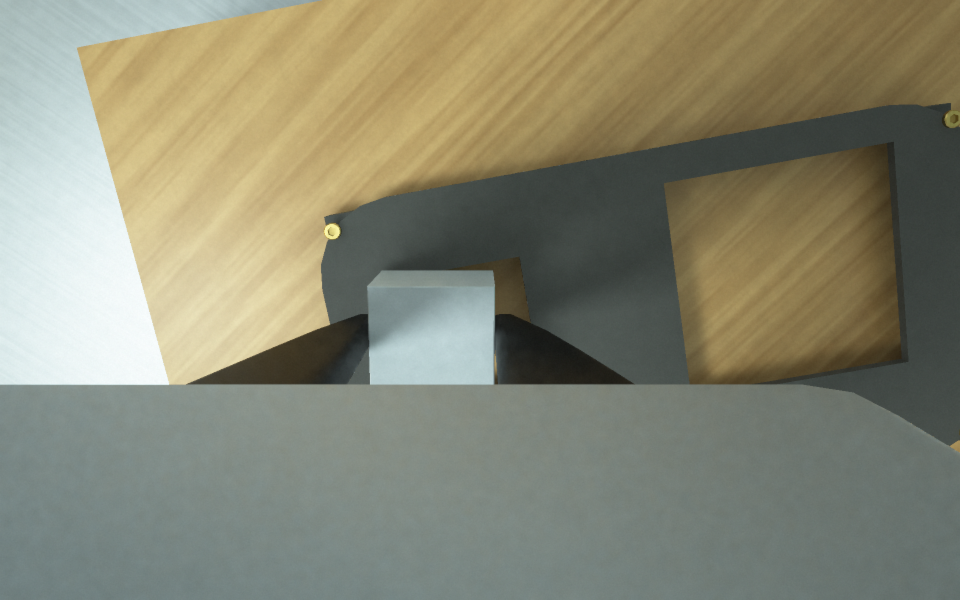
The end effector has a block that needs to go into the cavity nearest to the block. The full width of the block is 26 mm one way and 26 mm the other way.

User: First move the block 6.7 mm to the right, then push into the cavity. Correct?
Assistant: No. Roll the block 10° anticlockwise, as seen from its rear end. Then make that move, and push it straight in.

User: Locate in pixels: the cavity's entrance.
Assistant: [466, 331]

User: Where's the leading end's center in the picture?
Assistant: [438, 324]

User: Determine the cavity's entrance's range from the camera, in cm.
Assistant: 16.8 cm

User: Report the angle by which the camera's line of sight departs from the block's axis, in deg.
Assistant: 13°

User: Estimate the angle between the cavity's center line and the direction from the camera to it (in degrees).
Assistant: 13°

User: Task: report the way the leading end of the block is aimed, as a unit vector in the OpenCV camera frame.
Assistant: [0.00, -0.19, 0.98]

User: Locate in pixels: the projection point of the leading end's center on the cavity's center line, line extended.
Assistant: [466, 331]
